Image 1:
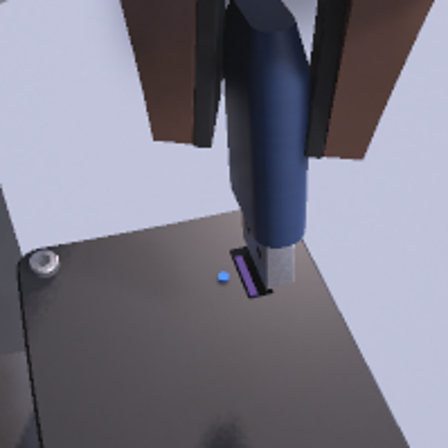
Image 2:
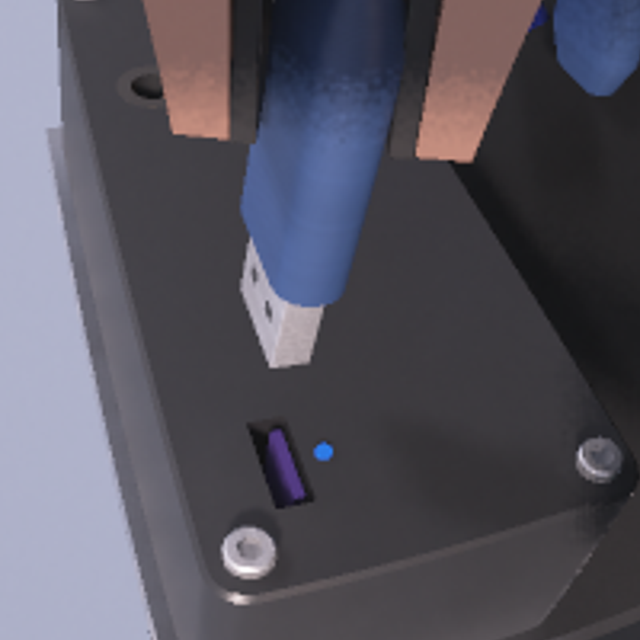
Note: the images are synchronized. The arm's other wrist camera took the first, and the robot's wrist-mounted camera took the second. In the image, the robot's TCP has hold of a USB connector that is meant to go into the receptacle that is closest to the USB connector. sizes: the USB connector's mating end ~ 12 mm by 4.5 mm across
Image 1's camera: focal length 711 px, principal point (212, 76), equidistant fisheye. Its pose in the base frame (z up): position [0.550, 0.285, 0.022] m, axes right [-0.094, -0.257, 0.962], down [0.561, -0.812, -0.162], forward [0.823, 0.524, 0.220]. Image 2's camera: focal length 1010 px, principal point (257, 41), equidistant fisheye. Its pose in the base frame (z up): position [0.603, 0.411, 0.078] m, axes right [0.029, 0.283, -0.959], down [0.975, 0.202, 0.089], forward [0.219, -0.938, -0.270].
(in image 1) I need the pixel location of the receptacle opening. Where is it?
(250, 271)
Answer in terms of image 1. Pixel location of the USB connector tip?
(267, 259)
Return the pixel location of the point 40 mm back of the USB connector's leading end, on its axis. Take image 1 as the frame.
(263, 50)
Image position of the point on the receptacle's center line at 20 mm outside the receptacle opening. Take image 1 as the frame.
(254, 193)
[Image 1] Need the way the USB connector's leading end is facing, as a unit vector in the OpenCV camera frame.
[0.06, 0.81, 0.58]
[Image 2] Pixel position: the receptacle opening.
(280, 461)
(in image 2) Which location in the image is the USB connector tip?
(273, 325)
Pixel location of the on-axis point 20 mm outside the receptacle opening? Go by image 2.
(299, 354)
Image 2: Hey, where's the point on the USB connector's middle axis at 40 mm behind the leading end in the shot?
(340, 14)
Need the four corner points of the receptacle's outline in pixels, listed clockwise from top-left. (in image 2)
(246, 423), (284, 415), (317, 501), (275, 509)
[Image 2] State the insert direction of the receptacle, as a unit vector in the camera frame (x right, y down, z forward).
[-0.08, 0.83, 0.55]
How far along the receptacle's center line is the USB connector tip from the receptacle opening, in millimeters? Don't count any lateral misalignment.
13.9 mm
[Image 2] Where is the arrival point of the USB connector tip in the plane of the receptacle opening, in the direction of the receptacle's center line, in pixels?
(263, 398)
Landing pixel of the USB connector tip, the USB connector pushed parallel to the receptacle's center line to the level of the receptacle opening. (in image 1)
(263, 310)
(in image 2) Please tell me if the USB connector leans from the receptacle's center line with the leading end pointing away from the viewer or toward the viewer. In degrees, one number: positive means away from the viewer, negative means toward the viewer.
-1
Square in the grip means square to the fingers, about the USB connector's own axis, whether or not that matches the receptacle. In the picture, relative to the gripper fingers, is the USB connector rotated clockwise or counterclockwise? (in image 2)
It's rotated counterclockwise.
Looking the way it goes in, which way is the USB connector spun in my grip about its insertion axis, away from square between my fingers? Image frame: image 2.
Counterclockwise
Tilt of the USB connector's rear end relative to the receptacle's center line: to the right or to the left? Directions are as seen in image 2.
right
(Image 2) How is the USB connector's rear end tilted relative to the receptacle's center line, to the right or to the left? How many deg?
right, 3°
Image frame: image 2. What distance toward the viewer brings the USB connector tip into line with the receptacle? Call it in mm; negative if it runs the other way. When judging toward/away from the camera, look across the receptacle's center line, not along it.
8.6
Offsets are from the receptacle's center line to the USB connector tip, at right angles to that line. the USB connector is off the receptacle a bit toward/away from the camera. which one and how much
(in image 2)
away, 8.6 mm
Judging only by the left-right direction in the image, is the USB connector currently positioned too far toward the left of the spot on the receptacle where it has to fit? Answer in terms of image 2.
Yes
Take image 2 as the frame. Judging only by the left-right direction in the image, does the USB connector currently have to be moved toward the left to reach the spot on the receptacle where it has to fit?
No
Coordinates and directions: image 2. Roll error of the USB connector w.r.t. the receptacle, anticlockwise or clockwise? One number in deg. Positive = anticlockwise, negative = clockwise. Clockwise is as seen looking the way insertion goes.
0
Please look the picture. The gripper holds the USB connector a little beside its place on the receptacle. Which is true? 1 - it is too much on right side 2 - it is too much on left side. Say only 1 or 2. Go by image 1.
1
